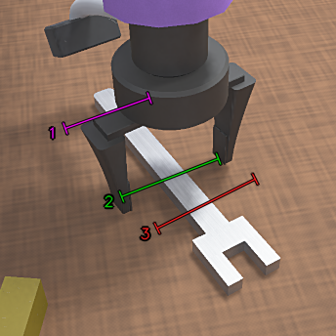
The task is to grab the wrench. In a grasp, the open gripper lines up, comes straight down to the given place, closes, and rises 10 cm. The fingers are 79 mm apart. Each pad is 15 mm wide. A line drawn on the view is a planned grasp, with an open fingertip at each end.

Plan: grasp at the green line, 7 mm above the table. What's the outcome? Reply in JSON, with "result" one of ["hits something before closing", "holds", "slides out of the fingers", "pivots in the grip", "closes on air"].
{"result": "holds"}
